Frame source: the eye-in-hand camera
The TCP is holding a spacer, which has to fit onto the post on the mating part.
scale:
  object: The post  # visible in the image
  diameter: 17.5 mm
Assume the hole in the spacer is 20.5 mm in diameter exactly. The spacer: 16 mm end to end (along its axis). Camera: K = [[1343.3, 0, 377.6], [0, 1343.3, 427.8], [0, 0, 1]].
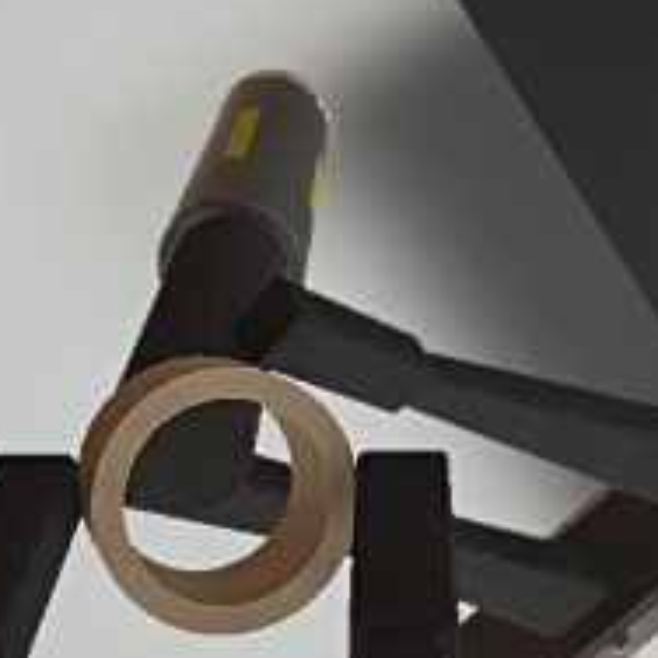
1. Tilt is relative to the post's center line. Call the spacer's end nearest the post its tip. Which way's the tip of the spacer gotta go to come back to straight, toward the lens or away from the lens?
Toward
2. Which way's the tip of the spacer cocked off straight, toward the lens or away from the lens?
Away
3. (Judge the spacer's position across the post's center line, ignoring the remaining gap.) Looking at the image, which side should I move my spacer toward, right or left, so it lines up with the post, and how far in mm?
Left, 3 mm
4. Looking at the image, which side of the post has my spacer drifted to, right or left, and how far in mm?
Right, 3 mm
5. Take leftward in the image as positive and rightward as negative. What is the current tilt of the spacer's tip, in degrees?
11.6°
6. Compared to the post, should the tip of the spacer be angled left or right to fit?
Right.
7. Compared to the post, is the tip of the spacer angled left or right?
Left.
